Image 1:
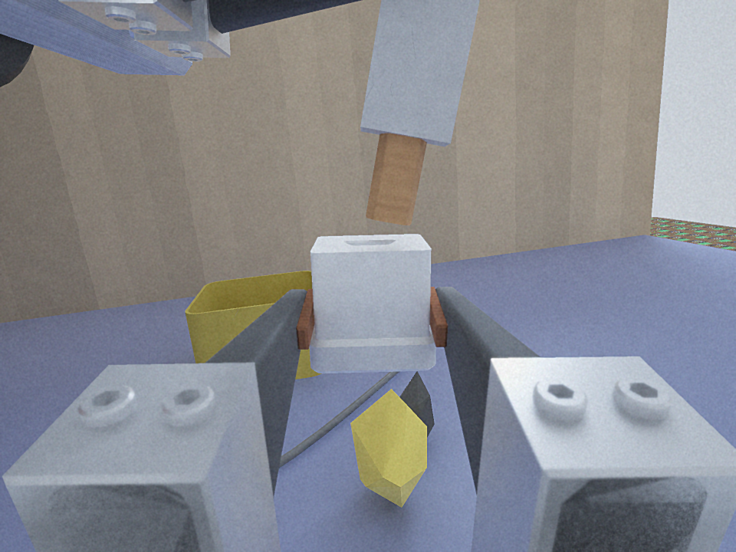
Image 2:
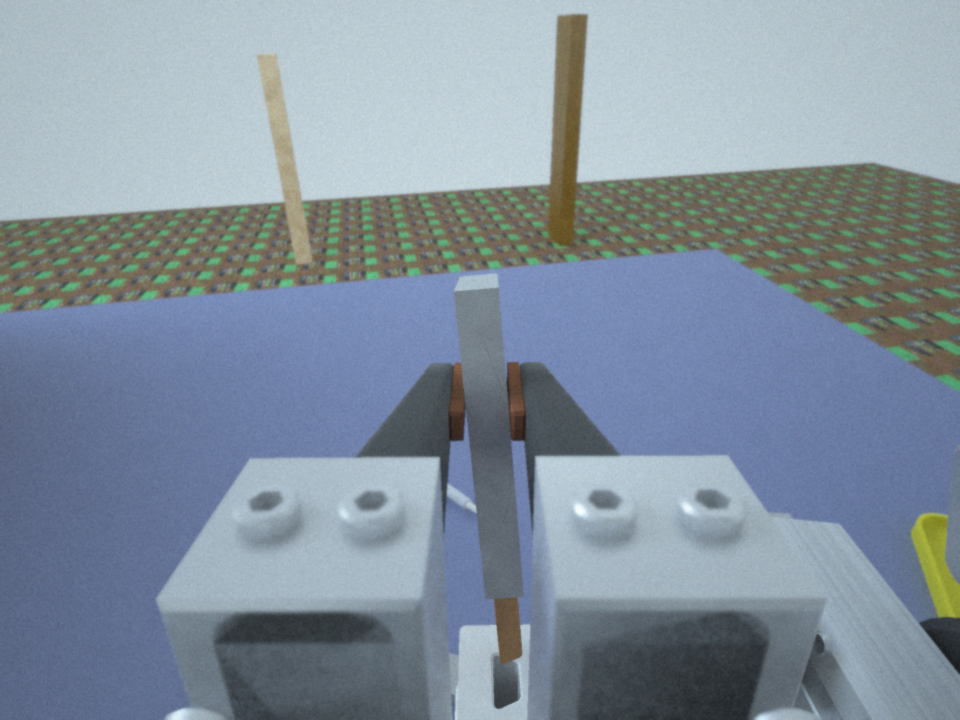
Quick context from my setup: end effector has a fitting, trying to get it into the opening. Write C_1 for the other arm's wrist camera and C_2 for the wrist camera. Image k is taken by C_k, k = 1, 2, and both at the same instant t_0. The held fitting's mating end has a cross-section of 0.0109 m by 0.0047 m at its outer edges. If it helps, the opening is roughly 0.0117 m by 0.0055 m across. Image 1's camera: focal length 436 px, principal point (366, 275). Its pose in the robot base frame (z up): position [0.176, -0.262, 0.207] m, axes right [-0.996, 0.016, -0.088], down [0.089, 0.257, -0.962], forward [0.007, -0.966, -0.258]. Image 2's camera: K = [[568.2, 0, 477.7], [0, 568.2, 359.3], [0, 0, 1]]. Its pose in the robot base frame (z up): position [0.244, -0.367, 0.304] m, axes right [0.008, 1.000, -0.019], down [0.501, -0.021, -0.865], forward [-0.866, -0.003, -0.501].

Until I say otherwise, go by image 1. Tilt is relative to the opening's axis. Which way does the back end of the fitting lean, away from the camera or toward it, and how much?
Away from the camera, 5 degrees.
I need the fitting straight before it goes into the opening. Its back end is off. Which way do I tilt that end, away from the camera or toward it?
Toward the camera.
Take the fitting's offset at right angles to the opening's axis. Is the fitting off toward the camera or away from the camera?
toward the camera
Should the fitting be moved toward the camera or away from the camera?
away from the camera
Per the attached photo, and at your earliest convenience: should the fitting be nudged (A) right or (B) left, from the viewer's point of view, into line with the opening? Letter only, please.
B
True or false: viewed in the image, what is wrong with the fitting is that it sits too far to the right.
True
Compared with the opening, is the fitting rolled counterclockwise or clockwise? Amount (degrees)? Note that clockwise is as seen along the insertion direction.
clockwise, 1°
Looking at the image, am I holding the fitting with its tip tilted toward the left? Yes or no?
Yes
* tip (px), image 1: (388, 222)
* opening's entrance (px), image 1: (369, 242)
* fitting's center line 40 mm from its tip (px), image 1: (422, 37)
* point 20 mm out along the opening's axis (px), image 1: (368, 154)
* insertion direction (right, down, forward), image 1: [0.02, 0.96, 0.26]
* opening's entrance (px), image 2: (506, 679)
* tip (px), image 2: (510, 644)
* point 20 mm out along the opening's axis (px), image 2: (507, 612)
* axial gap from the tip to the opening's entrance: 4.9 mm
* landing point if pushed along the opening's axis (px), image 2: (510, 660)
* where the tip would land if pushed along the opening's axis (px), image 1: (388, 243)
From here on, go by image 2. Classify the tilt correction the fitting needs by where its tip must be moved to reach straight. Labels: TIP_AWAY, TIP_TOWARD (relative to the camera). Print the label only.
TIP_AWAY
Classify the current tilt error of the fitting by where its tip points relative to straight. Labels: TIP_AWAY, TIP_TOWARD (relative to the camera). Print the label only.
TIP_TOWARD
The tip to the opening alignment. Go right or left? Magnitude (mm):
left, 0.7 mm
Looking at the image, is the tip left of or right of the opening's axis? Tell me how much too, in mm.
right, 0.7 mm
